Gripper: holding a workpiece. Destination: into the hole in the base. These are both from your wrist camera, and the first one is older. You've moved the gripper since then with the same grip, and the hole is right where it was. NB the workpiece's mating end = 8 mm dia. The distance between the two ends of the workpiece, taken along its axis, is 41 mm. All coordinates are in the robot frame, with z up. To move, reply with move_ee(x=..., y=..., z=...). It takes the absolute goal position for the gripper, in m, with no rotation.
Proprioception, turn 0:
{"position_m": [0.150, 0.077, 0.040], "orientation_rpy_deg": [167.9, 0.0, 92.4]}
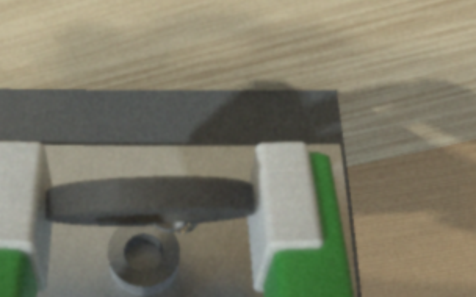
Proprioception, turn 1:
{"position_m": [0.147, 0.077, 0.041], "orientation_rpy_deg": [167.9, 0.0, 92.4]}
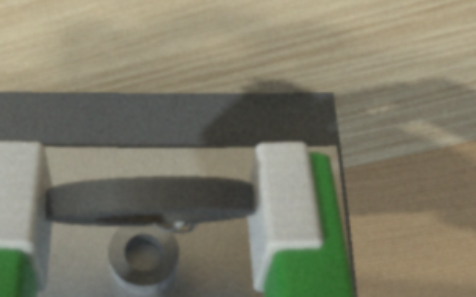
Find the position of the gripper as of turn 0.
[0.150, 0.077, 0.040]
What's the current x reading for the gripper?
0.147
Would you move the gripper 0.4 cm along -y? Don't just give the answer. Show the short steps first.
Now at [0.147, 0.077, 0.041]
Move by [0.000, -0.004, 0.000]
x: 0.147 + 0.000 = 0.147
y: 0.077 - 0.004 = 0.073
z: 0.041 + 0.000 = 0.041
Answer: move_ee(x=0.147, y=0.073, z=0.041)
